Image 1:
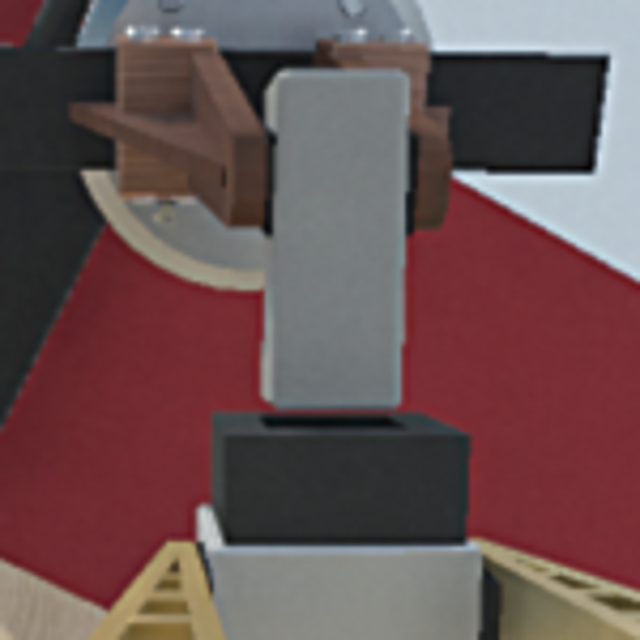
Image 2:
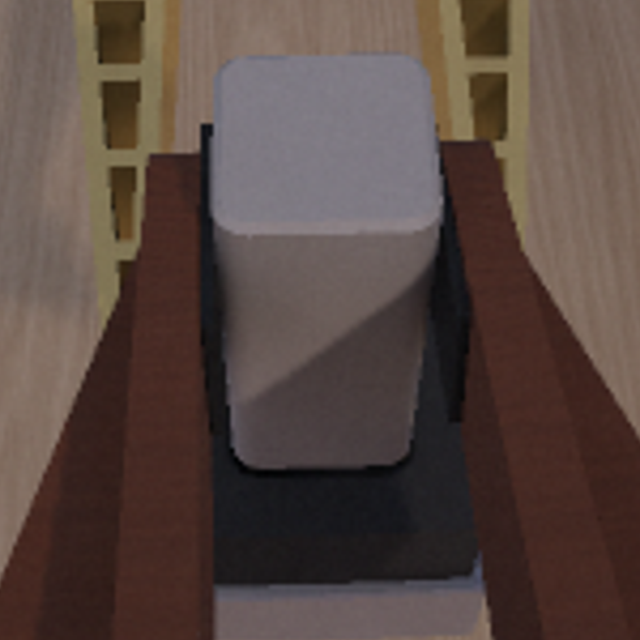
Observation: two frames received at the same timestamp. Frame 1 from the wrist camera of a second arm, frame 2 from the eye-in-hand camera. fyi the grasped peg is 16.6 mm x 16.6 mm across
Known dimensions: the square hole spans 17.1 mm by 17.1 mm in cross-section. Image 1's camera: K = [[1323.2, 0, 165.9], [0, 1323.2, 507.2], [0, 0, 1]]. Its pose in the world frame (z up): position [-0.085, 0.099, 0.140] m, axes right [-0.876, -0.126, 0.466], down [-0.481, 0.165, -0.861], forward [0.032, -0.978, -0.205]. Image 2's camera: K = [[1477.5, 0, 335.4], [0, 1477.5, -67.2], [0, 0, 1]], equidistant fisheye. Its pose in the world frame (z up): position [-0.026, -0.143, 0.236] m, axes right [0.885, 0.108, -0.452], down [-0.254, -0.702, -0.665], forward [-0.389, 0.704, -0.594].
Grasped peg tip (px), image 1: (329, 404)
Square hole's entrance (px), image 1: (330, 422)
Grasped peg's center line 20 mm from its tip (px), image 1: (332, 250)
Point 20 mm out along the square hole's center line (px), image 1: (333, 268)
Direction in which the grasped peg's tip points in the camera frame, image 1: [0.00, 0.99, 0.17]
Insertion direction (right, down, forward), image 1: [0.00, 0.99, 0.17]
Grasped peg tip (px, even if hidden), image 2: (319, 392)
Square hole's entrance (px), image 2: (318, 394)
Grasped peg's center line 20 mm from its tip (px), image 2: (321, 285)
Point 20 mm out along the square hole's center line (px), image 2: (320, 290)
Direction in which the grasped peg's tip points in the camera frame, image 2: [-0.02, 0.71, 0.71]
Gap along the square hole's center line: 2 mm
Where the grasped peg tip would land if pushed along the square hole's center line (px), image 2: (319, 403)
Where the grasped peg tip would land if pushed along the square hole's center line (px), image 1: (328, 421)
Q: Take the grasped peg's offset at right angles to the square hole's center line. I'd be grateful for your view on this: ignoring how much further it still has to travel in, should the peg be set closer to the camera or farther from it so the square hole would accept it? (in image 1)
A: closer
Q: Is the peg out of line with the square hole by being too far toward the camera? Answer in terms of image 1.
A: No
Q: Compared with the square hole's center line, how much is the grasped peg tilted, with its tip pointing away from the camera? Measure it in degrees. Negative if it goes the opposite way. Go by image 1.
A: 0
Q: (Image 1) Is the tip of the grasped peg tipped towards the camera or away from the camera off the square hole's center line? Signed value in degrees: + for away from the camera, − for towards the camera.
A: 0
